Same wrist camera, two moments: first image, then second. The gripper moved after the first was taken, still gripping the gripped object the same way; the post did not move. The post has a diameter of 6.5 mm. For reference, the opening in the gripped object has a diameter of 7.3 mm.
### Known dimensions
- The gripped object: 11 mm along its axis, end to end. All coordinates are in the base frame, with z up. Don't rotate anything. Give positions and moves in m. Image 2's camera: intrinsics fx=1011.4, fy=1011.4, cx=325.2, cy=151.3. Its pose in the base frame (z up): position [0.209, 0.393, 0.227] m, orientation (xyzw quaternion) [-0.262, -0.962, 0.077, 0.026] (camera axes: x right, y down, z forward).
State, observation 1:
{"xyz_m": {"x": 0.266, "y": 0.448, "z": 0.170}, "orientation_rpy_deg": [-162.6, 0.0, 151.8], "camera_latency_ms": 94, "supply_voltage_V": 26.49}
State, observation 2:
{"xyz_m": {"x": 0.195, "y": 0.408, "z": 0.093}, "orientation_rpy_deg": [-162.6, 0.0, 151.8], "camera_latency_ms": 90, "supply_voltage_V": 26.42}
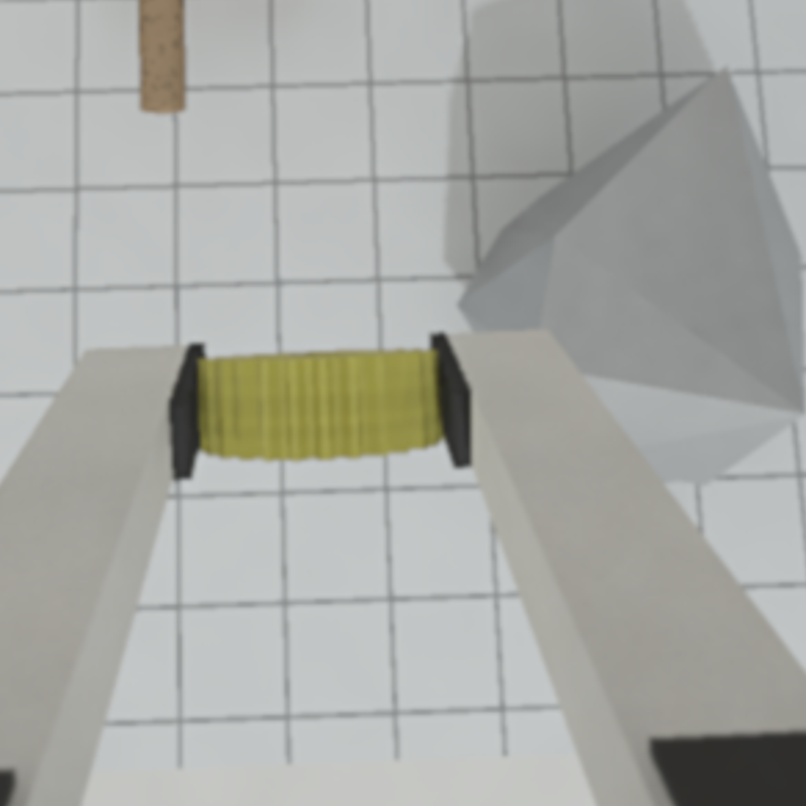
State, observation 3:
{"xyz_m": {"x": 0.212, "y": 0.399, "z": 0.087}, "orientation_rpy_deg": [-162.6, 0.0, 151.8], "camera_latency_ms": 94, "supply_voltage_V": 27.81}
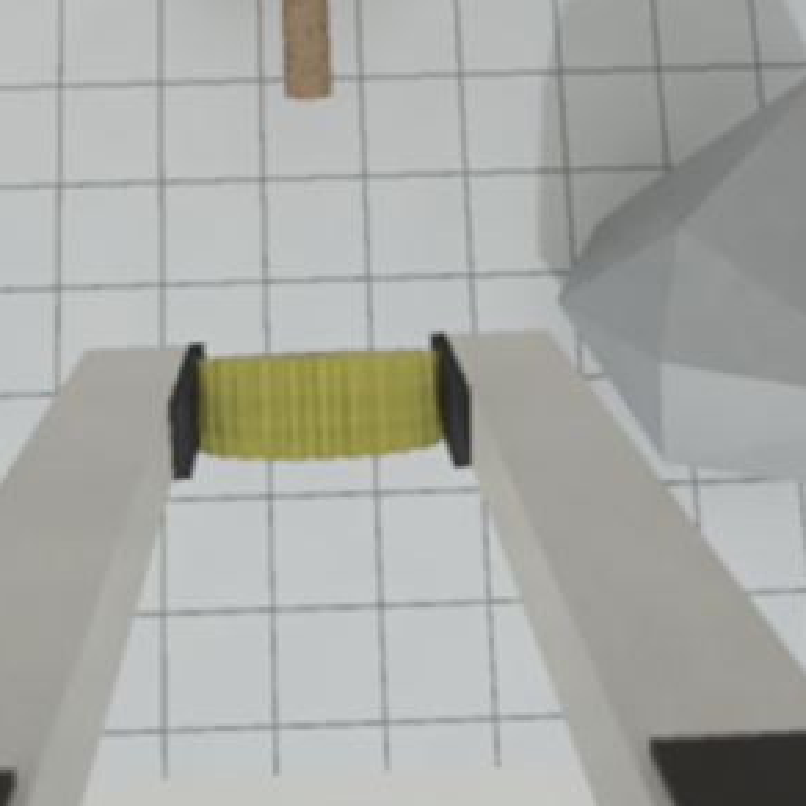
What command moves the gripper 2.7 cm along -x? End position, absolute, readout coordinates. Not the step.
{"x": 0.185, "y": 0.399, "z": 0.087}
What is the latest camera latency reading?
94 ms
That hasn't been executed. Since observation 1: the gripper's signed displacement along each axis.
{"x": -0.054, "y": -0.049, "z": -0.083}
